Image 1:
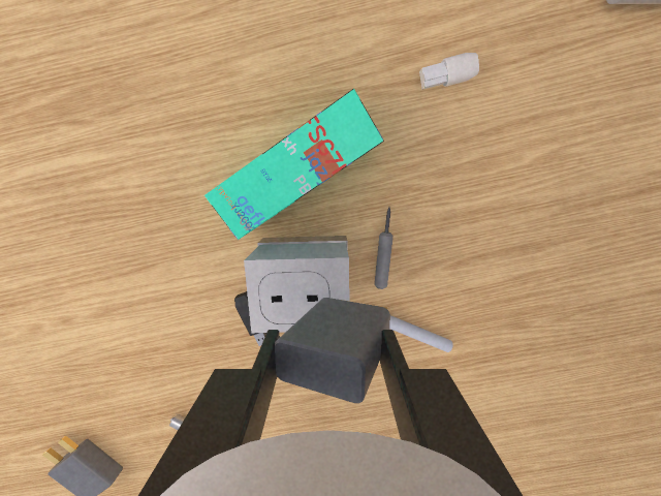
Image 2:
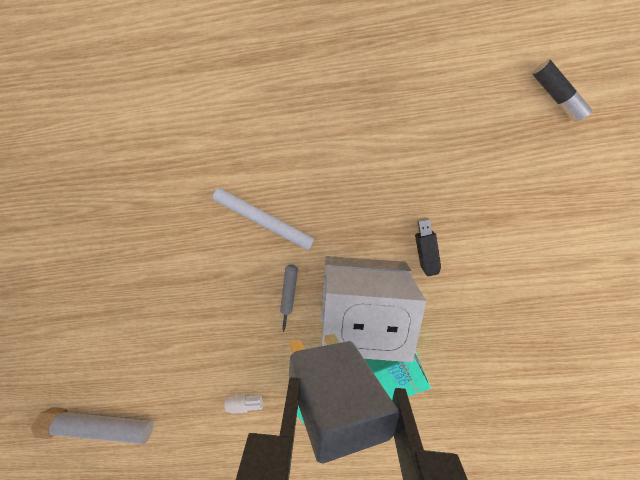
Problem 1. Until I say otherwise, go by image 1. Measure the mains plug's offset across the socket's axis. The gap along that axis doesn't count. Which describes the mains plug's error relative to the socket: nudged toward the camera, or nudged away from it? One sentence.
It's nudged toward the camera.
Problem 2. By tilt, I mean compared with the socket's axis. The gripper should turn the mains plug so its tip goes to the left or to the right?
So the tip goes to the left.
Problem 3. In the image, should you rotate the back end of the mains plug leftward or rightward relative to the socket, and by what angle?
Rightward, 22.6°
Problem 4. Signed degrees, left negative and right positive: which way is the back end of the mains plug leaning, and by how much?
-22.6°
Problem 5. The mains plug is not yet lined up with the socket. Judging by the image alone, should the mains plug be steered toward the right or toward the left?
Toward the left
